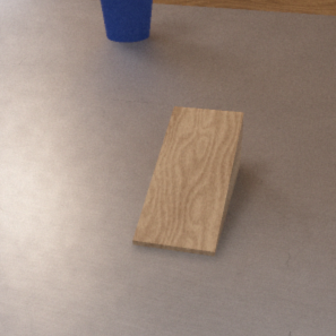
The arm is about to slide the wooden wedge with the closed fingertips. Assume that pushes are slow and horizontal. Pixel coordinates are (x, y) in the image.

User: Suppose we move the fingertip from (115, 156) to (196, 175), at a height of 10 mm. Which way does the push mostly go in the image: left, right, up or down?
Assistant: right

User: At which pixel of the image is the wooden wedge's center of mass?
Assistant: (197, 170)

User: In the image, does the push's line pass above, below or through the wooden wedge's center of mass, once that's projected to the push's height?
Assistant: Through it

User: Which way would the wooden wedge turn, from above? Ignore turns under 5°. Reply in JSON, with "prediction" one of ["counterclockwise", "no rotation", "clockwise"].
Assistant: {"prediction": "no rotation"}
